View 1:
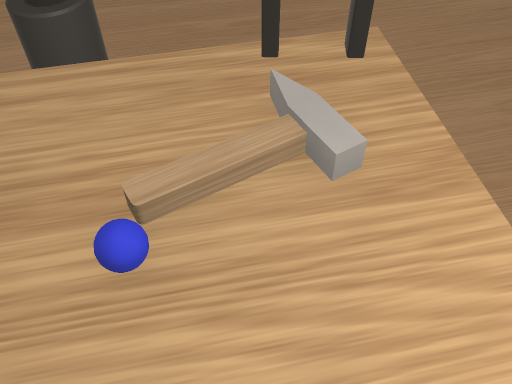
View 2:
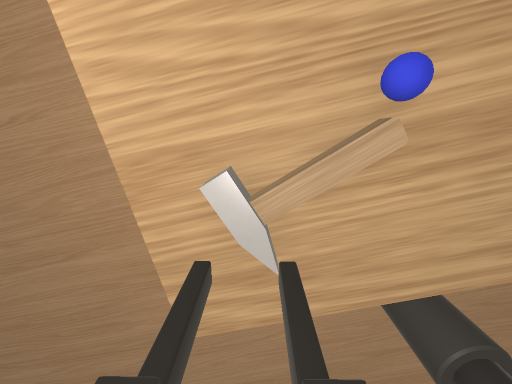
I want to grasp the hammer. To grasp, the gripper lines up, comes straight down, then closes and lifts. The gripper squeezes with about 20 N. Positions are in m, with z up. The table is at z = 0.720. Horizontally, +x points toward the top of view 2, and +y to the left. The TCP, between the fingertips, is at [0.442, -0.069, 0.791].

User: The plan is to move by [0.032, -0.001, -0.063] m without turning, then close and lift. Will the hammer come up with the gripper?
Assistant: No

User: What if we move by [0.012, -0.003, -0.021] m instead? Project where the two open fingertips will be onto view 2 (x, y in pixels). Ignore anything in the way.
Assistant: [219, 245] and [279, 245]

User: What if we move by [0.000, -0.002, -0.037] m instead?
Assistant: [222, 248] and [277, 248]

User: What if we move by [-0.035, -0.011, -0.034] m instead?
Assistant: [232, 281] and [285, 282]
